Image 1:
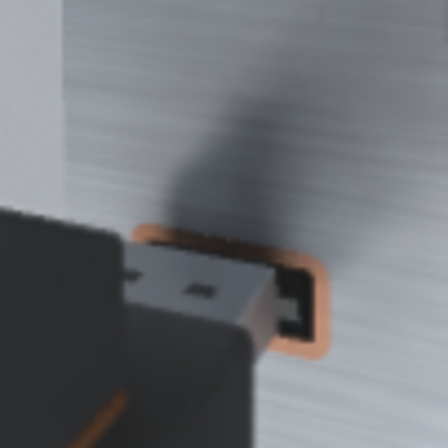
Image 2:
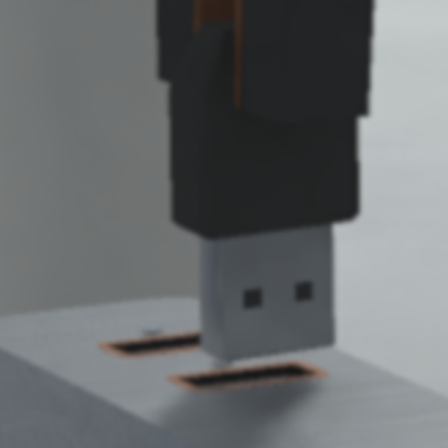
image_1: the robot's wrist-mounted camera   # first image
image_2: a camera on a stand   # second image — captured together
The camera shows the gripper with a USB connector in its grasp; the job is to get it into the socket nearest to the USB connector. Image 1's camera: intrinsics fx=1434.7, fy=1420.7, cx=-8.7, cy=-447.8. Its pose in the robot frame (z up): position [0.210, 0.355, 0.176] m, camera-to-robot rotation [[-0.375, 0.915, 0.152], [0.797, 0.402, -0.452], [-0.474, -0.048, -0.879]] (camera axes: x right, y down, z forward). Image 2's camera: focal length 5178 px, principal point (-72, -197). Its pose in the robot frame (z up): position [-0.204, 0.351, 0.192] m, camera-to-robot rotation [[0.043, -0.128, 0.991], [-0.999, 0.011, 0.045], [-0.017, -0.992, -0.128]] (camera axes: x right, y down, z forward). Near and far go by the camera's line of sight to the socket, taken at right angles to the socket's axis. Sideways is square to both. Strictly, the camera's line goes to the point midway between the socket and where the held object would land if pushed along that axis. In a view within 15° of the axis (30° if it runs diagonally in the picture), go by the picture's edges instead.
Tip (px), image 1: (192, 284)
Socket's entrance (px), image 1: (227, 289)
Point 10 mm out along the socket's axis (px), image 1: (175, 352)
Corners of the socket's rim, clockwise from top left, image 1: (143, 236), (313, 270), (316, 344), (145, 307)
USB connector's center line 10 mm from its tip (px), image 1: (139, 346)
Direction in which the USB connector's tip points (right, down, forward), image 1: [0.46, 0.07, 0.89]
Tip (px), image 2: (268, 349)
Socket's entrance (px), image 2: (248, 376)
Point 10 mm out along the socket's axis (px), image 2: (247, 270)
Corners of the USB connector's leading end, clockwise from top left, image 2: (199, 352), (314, 336), (337, 346), (221, 363)
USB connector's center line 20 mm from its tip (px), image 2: (264, 138)
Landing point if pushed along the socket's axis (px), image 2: (268, 376)
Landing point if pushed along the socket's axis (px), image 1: (205, 269)
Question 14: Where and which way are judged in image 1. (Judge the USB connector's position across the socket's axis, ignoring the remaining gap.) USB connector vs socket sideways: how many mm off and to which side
1.9 mm, left
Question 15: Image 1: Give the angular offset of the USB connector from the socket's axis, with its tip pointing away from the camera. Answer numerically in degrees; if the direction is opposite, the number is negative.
2
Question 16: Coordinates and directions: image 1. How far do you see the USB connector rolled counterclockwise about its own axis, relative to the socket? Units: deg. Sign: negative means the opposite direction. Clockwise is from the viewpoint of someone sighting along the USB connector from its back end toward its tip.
0
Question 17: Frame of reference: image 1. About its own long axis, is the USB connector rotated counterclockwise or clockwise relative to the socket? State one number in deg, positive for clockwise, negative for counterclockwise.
0
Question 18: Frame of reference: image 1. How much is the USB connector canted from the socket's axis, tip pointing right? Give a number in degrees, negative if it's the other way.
0
